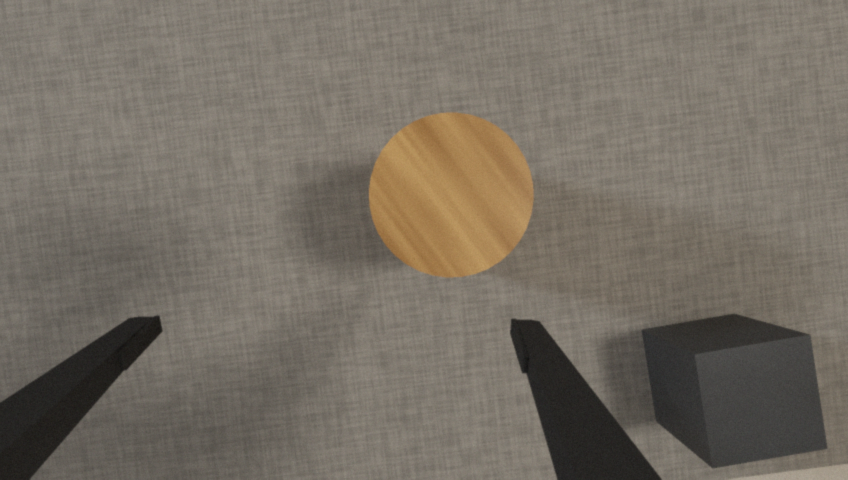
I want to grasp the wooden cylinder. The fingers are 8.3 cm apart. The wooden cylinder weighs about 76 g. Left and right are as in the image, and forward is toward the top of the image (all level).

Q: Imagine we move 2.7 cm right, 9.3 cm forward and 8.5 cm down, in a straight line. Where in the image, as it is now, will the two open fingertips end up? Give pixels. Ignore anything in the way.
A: (336, 56) and (538, 58)

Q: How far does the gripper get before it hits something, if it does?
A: About 3.0 cm
